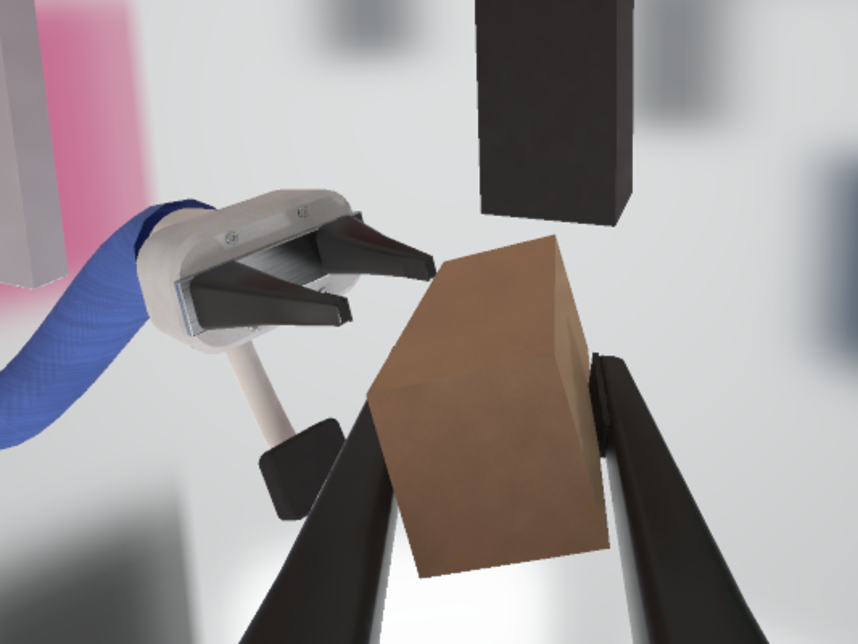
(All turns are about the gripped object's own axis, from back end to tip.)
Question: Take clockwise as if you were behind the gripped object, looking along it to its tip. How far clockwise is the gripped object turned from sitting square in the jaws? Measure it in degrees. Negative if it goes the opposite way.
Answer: -18

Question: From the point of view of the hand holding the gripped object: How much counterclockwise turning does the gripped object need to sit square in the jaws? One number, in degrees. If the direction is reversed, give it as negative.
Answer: -18

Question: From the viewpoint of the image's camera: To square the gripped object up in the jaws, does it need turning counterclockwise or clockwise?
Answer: Clockwise
